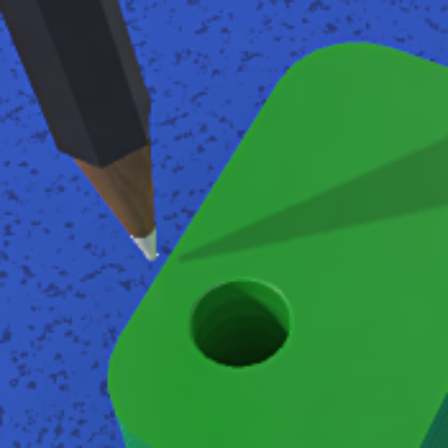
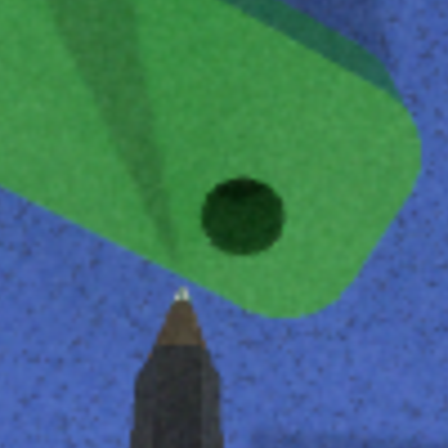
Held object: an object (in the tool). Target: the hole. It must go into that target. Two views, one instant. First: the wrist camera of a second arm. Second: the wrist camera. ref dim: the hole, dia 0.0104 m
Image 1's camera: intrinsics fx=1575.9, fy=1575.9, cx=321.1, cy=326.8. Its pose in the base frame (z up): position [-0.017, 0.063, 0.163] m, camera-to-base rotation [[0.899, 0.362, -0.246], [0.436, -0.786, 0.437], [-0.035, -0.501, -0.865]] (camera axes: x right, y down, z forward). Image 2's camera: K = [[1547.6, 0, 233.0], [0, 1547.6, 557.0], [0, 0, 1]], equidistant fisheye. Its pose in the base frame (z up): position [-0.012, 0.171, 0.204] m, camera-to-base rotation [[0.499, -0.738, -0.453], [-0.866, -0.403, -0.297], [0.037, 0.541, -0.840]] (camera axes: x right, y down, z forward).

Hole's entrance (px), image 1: x=240, y=321
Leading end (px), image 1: x=152, y=256
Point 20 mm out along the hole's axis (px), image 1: x=223, y=212
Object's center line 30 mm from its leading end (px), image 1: x=83, y=68
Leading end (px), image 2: x=182, y=290
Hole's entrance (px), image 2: x=242, y=217
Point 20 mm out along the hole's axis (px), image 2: x=249, y=278
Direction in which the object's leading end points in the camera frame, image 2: [-0.01, -0.60, 0.80]
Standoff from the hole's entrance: 2.1 mm
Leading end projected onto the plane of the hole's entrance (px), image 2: x=182, y=283
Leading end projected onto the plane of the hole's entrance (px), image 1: x=154, y=267
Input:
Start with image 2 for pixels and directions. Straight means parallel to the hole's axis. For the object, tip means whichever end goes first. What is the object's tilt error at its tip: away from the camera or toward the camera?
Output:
The tip is off by 4.2° toward the camera.
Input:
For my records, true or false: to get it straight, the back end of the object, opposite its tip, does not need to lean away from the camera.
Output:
True
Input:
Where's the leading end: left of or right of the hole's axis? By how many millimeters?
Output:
Left, 8.0 mm
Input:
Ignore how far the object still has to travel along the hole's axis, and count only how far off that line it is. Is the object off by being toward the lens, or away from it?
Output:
Away from the lens, 8.3 mm.
